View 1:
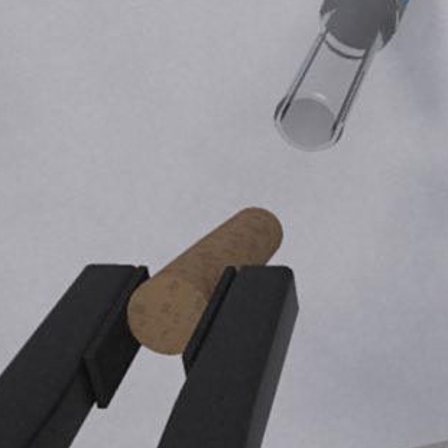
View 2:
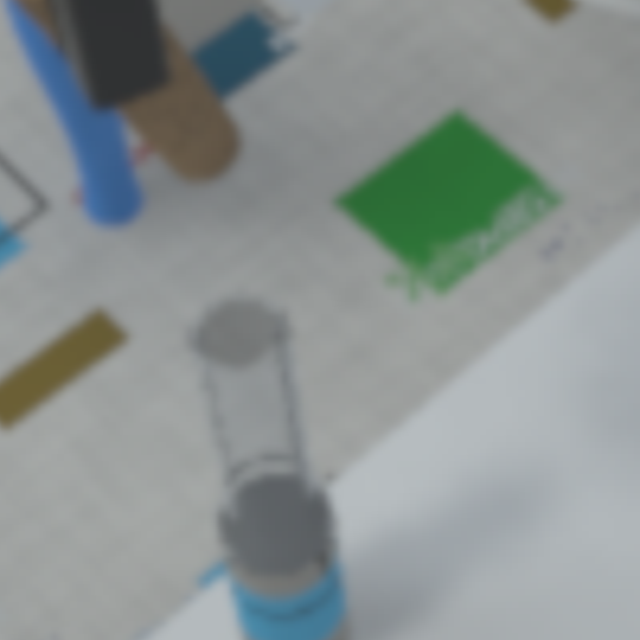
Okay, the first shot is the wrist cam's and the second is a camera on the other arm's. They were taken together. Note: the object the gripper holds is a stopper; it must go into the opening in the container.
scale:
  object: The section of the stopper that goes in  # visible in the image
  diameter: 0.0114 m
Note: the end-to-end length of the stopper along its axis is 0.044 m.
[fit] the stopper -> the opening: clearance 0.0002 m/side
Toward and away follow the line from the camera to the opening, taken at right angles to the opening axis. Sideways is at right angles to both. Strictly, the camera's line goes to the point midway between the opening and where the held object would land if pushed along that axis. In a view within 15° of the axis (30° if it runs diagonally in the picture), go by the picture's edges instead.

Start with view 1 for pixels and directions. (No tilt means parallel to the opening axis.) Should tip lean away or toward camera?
toward

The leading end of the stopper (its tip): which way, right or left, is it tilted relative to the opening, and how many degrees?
Right, 7.9°

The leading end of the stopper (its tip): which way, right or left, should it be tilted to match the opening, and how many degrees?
Left, 7.9°

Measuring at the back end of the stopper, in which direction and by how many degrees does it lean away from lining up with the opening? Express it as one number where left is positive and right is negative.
+7.9°
